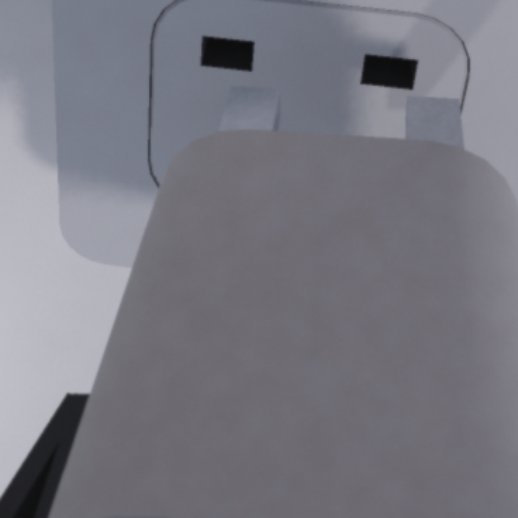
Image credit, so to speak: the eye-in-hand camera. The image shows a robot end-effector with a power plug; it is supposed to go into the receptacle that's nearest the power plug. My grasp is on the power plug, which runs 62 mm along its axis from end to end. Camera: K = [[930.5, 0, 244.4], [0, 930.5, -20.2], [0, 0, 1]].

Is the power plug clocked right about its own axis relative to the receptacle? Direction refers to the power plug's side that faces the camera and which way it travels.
no
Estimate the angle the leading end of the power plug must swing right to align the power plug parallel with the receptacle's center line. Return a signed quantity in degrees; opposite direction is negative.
-2
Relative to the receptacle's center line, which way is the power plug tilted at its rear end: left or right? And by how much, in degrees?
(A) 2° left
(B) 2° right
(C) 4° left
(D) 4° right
A
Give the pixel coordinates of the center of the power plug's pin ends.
(341, 162)
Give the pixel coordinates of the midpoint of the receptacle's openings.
(301, 119)
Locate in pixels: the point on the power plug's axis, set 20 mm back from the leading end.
(332, 276)
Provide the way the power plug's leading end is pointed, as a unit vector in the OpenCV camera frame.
[0.14, -0.47, 0.87]
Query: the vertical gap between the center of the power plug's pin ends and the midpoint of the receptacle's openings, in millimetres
9.3
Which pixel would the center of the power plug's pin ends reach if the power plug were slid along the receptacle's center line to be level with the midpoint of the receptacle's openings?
(342, 121)
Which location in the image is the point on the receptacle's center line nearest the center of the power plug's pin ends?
(297, 161)
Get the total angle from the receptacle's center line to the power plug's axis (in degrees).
2
